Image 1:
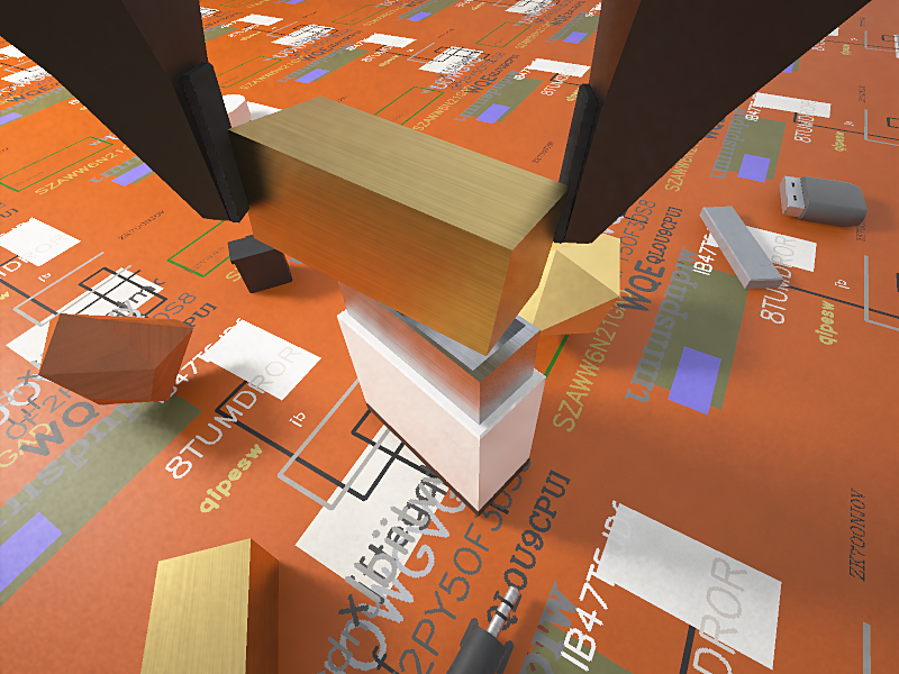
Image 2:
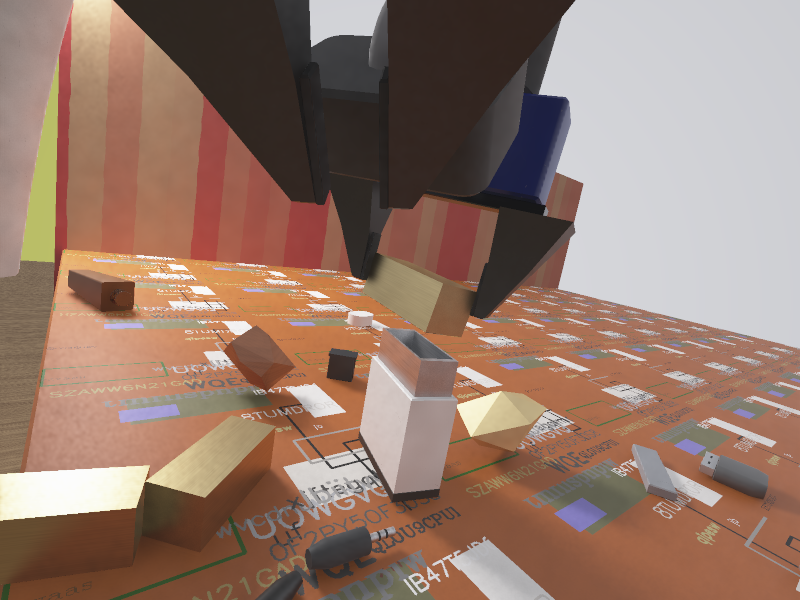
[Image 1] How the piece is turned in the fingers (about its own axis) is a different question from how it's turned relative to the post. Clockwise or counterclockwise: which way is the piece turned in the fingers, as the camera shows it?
clockwise

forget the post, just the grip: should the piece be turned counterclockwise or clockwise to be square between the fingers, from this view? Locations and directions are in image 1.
counterclockwise

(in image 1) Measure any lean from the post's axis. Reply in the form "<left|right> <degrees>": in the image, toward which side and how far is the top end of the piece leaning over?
right 8.7

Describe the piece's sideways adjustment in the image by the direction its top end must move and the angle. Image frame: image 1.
Left, 8.7°

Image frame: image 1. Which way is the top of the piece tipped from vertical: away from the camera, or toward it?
away

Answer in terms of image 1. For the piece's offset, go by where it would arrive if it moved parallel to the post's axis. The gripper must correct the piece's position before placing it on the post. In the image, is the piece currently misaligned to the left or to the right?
To the left

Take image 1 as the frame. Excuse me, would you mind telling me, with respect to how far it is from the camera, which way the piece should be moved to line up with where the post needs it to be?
Farther from the camera

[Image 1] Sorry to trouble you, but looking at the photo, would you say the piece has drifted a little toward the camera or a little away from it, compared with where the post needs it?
toward

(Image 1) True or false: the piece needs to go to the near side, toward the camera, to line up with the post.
False

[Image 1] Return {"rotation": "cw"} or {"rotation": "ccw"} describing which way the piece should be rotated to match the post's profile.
{"rotation": "cw"}

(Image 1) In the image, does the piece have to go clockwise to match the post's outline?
Yes.

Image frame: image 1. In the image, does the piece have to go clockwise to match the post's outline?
Yes.
